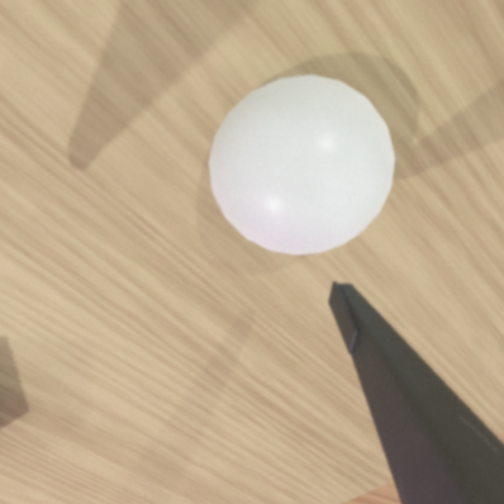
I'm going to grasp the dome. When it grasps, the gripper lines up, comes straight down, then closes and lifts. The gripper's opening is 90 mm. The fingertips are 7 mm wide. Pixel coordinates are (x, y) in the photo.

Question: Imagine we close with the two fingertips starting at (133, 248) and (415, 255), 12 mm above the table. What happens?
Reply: A finger catches its edge, and pushes it aside.
